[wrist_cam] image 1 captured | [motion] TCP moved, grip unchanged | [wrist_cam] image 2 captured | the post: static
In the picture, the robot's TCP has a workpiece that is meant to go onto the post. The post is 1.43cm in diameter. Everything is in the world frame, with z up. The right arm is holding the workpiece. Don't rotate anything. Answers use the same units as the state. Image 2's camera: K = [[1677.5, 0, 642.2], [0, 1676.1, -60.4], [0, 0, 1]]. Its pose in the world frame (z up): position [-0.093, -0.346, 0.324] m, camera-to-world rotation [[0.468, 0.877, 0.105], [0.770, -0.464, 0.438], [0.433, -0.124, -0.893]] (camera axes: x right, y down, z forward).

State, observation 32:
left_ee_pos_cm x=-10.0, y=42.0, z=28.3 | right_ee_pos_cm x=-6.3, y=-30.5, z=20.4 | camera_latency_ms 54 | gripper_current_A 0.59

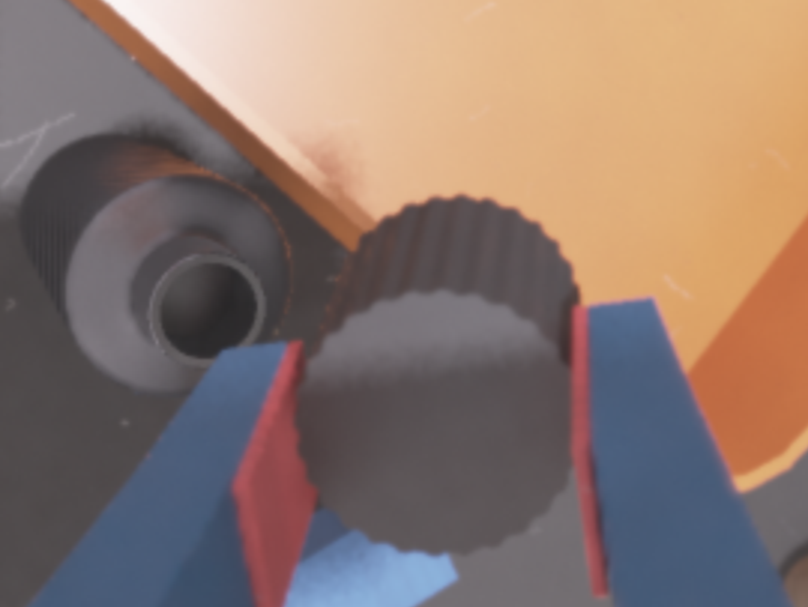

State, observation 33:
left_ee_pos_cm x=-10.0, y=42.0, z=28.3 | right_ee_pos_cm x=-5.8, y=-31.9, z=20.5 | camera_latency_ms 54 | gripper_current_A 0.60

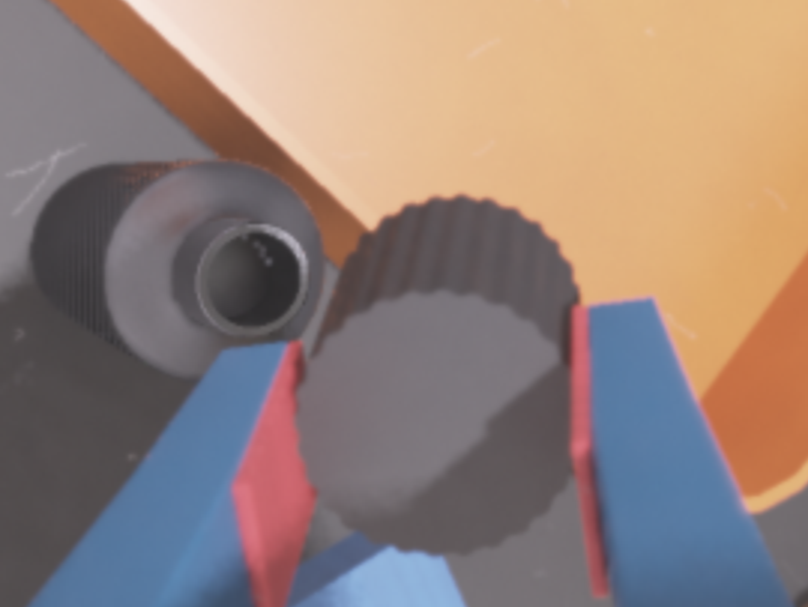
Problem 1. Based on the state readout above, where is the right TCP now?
x=-5.8, y=-31.9, z=20.5
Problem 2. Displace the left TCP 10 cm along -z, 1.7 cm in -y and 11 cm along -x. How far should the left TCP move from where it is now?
x=-11.0, y=-1.7, z=-10.0
